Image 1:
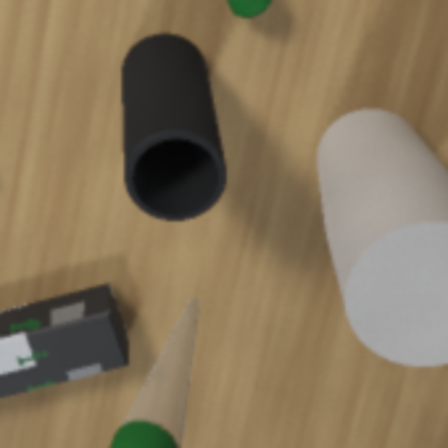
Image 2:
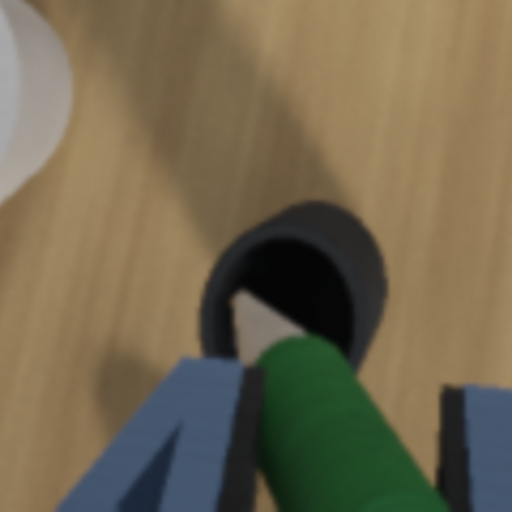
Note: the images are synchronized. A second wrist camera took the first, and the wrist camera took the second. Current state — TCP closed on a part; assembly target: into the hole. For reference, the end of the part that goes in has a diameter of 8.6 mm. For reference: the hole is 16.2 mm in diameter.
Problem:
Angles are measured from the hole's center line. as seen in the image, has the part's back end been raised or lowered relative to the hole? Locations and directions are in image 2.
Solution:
it's been lowered.

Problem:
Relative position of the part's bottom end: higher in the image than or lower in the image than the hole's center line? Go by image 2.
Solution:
higher

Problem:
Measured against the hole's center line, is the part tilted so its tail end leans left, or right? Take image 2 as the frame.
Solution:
right

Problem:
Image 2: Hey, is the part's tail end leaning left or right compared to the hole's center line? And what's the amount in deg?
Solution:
16 deg right
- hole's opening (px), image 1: [175, 177]
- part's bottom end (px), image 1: [194, 302]
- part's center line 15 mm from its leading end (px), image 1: [174, 365]
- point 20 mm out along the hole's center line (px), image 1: [183, 251]
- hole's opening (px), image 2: [283, 321]
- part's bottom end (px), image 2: [242, 302]
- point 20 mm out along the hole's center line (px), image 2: [261, 346]
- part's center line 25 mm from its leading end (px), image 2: [283, 377]
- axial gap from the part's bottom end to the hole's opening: 26.4 mm
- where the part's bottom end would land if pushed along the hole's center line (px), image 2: [273, 275]
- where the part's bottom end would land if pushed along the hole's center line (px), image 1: [182, 197]
